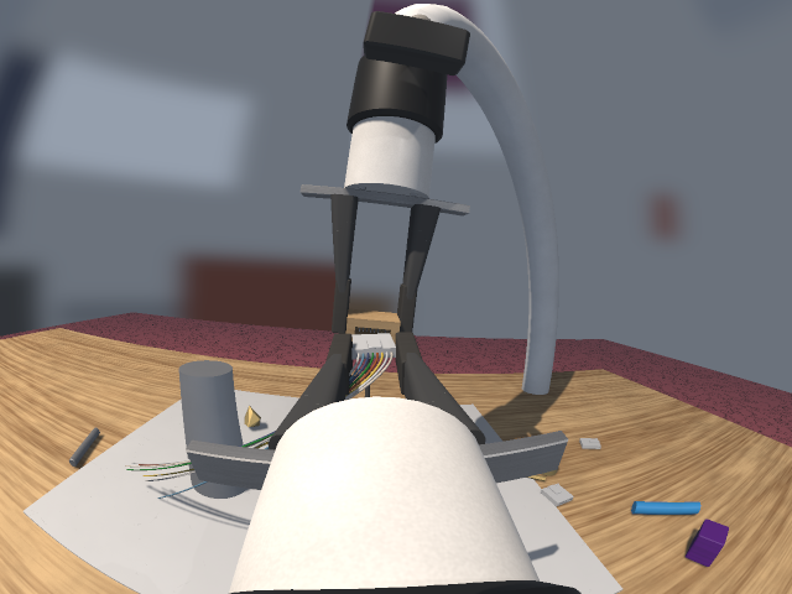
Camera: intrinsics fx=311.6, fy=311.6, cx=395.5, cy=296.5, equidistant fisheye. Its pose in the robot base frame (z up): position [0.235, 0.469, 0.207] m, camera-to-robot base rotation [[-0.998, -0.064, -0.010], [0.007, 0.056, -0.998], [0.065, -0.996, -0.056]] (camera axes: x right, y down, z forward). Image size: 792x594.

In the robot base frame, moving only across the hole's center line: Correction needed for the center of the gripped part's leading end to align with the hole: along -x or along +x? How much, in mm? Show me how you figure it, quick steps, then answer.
Move right ≈ 1.3 mm, along [-0.99, -0.09, 0.15]
Move to the far side ≈ 1.5 mm, along [-0.13, -0.16, -0.98]
x: 1.3 × -0.99 + 1.5 × -0.13 = -1.5 mm
=> 1.5 mm -x
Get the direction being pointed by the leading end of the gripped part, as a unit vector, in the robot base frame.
[0.15, -0.98, 0.11]
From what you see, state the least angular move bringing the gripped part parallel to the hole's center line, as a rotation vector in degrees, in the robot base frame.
[-2, -1, -3]
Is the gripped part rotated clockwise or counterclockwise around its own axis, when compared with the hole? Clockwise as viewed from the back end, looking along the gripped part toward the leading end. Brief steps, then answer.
Across its leading end, its midline runs from (352, 338) to (389, 337)
Matched to the hole, that would run from (352, 336) to (389, 339)
So it's rolled about 7° counterclockwise
=> Counterclockwise
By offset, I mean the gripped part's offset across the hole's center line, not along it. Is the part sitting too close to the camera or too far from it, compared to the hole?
Too close
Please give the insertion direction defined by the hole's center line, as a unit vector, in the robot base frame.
[0.11, -0.98, 0.15]
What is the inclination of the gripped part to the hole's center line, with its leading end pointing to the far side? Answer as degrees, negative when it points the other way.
2
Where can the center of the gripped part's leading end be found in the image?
(371, 337)
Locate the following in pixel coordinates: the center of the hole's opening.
(372, 332)
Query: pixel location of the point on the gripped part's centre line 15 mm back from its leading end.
(373, 345)
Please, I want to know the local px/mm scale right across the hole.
1.5
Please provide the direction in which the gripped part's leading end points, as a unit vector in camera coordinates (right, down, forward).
[-0.15, -0.18, 0.97]
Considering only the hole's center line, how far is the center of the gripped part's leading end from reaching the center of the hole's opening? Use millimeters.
Hard to tell at this size: about 10 to 31 mm. A closer look would settle it.
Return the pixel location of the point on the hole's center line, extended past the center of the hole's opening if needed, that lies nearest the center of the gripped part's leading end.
(373, 339)
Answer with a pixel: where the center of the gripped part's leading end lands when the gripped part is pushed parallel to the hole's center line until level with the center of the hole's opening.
(370, 330)
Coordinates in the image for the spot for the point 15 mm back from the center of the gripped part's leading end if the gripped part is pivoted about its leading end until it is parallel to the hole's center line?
(371, 346)
